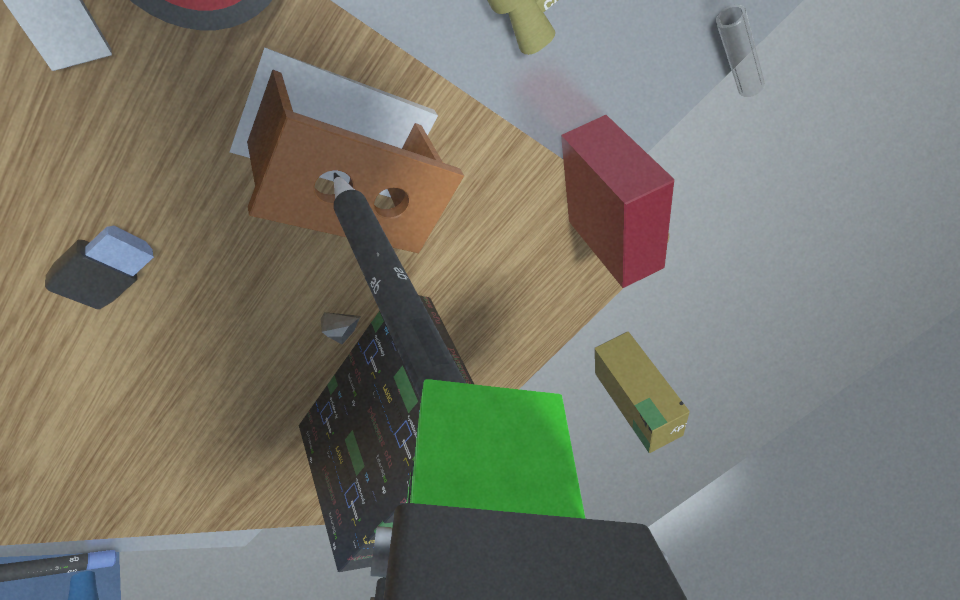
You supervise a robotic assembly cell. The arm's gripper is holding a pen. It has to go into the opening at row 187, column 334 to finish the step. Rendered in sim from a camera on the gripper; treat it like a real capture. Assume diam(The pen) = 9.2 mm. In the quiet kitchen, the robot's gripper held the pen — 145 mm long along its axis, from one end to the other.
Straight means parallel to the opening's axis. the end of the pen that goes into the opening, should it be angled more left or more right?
right
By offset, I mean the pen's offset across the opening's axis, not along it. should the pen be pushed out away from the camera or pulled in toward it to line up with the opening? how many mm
pushed out away from the camera, 10 mm
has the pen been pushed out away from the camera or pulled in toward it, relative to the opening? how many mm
pulled in toward the camera, 10 mm
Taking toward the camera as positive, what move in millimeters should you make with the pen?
-10 mm
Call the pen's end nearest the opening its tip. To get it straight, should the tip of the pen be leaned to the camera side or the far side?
Lean it 4° to the camera side.
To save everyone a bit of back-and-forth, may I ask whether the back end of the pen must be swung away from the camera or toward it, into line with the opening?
Away
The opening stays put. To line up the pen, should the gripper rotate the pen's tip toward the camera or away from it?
Rotate the tip 4° toward the camera.
